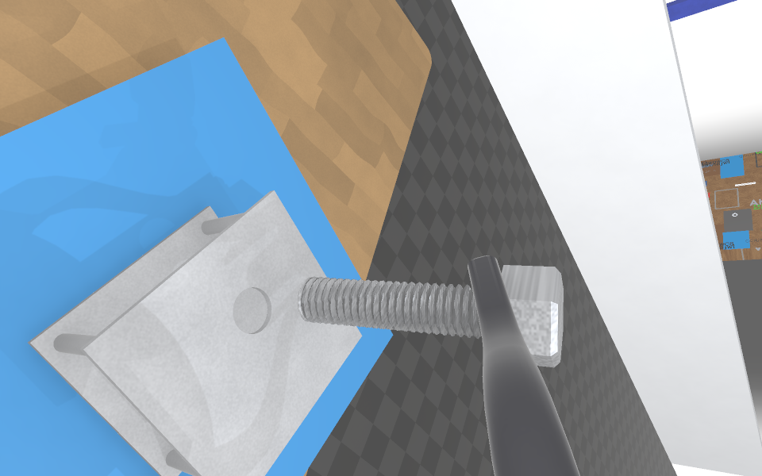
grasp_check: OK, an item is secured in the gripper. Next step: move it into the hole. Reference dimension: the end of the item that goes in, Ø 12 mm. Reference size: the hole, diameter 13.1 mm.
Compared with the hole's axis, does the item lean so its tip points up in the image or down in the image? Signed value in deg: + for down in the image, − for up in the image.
-4.5

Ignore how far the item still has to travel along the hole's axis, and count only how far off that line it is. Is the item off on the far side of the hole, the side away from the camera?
Yes

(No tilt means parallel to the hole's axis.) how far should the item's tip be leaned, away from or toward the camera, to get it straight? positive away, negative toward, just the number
+15.6°

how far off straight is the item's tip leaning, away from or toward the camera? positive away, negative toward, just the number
-15.6°

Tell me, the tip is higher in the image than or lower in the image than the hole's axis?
Higher

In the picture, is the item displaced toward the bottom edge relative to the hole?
No

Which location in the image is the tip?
[309, 299]

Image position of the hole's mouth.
[252, 310]

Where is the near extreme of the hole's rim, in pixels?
[232, 311]

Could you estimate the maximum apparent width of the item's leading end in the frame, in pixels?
44 px

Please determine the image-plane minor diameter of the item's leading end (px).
23 px

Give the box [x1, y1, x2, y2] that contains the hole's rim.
[232, 287, 271, 334]

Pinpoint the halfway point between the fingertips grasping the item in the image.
[494, 306]

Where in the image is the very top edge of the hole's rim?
[253, 287]

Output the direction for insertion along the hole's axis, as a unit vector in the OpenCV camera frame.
[-0.77, 0.09, 0.63]

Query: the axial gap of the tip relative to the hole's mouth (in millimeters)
20.2 mm

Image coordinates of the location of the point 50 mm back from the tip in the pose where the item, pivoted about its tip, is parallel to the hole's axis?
[483, 295]

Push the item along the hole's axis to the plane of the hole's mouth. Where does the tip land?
[261, 300]
